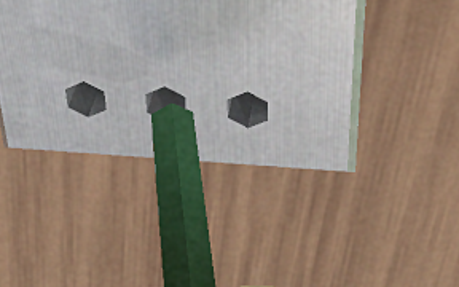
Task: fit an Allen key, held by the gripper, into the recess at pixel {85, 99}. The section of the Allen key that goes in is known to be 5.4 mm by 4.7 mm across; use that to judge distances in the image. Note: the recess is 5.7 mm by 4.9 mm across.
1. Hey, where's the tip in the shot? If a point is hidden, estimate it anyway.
(172, 121)
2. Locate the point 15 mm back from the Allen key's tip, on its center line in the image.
(181, 208)
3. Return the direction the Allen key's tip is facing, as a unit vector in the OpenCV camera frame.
[-0.08, -0.54, 0.83]
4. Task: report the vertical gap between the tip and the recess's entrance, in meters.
0.009 m
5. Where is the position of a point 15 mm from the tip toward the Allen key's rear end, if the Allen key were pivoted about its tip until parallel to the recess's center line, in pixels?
(147, 214)
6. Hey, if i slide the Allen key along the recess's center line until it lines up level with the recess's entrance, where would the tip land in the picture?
(185, 72)
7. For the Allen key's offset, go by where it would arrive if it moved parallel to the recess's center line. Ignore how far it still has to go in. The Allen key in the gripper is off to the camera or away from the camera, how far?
To the camera, 9 mm.
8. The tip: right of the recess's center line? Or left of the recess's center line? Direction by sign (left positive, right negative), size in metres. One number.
-0.010
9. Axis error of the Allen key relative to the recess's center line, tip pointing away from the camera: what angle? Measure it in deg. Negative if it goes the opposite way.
8
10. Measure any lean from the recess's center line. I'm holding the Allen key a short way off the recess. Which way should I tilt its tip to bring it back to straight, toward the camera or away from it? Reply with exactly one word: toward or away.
toward
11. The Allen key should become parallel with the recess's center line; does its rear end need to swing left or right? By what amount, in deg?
left, 12°
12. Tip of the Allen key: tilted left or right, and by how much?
Left by 12°
